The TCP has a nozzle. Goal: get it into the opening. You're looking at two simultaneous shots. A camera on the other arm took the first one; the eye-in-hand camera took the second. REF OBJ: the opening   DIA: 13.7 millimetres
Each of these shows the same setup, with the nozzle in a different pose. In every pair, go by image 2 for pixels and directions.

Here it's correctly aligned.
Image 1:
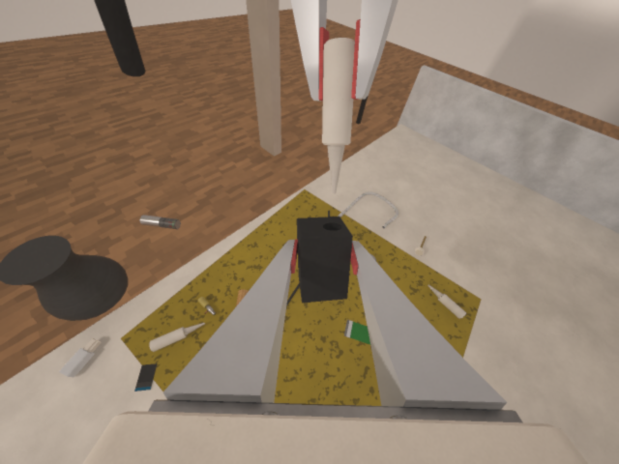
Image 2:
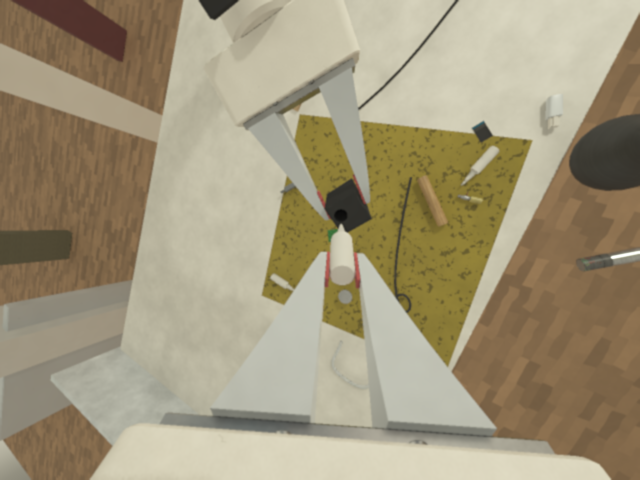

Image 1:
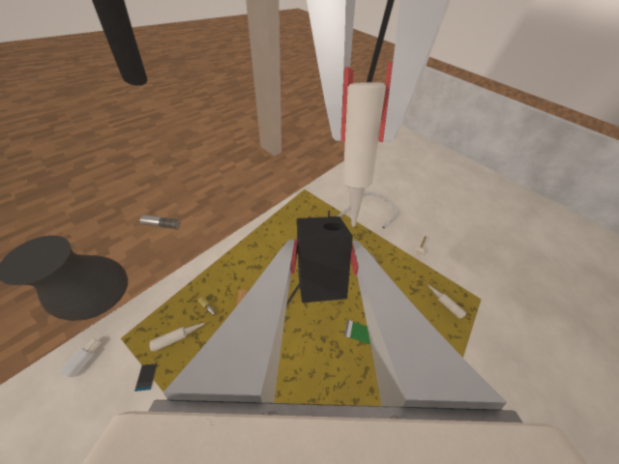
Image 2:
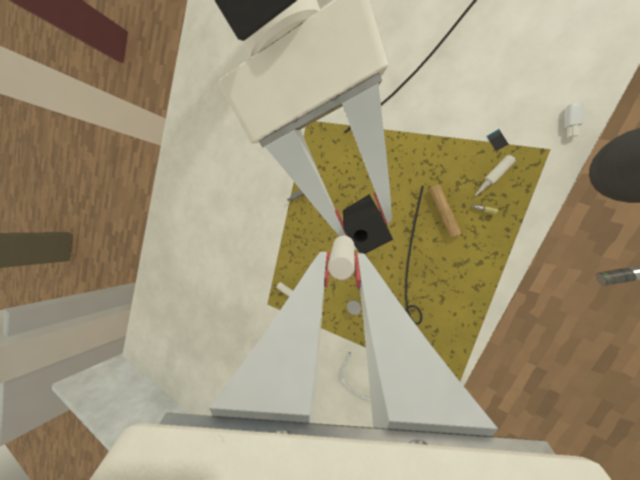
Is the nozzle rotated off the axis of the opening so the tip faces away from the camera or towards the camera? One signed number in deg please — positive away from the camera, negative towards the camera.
12
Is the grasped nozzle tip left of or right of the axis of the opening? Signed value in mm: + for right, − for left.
-14.6
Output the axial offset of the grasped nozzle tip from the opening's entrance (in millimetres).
4.5

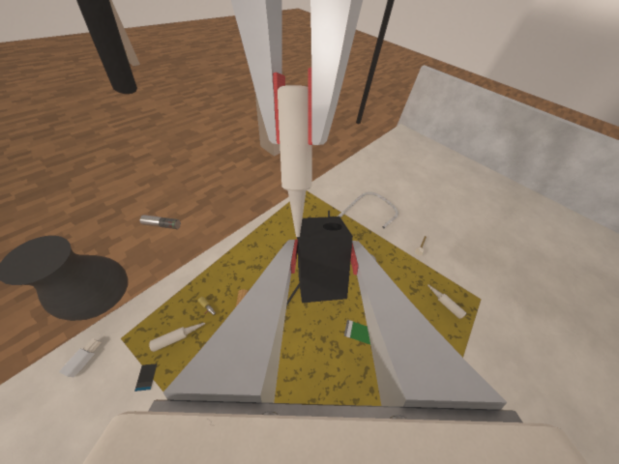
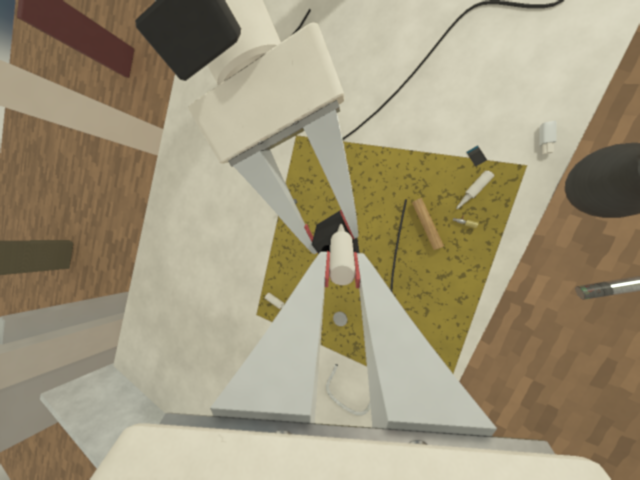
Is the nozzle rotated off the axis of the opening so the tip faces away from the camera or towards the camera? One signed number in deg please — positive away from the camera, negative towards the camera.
-2
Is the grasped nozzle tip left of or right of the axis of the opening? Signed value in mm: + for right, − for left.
10.8
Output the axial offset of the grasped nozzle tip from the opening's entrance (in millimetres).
2.2
